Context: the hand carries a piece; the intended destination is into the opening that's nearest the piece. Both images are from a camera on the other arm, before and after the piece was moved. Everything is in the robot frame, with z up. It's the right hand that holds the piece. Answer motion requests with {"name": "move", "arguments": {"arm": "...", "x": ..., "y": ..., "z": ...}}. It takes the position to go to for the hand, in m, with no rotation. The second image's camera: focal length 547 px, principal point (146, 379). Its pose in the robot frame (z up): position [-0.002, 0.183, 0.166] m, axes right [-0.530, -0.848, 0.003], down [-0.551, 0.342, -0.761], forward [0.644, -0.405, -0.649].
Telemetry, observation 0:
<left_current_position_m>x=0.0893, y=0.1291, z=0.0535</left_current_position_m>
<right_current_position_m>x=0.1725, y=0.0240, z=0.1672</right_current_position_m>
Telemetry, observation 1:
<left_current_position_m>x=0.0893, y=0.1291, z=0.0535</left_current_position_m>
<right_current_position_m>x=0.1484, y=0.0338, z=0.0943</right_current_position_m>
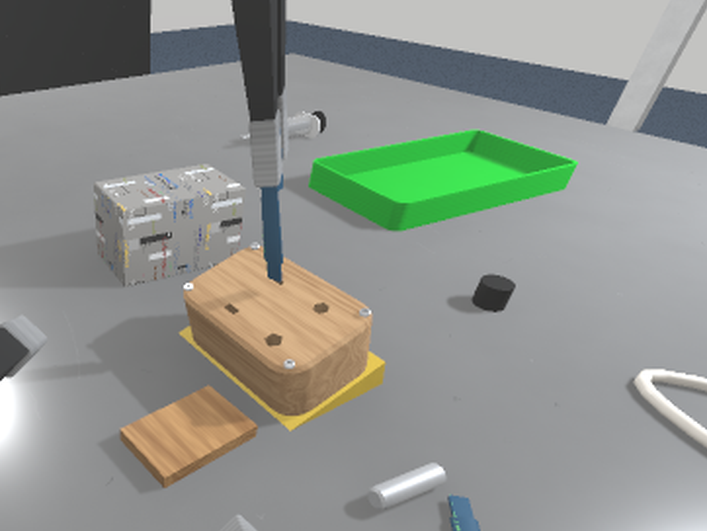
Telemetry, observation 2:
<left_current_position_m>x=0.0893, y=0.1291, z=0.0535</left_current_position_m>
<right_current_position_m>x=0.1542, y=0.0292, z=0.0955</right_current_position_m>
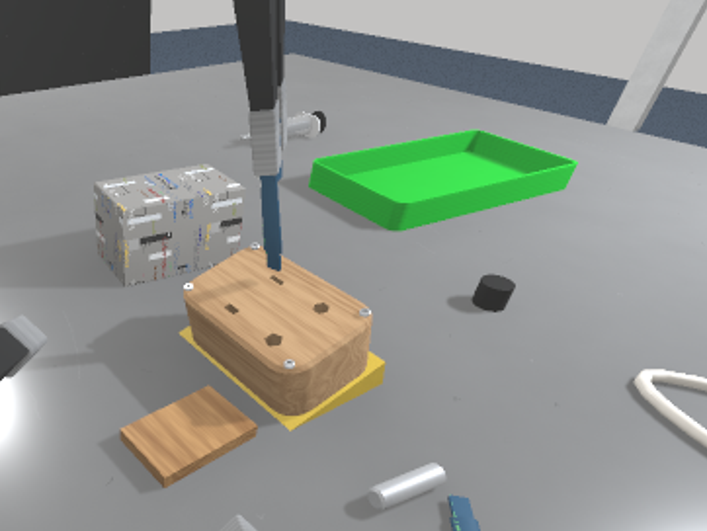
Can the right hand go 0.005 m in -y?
{"name": "move", "arguments": {"arm": "right", "x": 0.1542, "y": 0.0242, "z": 0.0955}}
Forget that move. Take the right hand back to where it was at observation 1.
{"name": "move", "arguments": {"arm": "right", "x": 0.1484, "y": 0.0338, "z": 0.0943}}
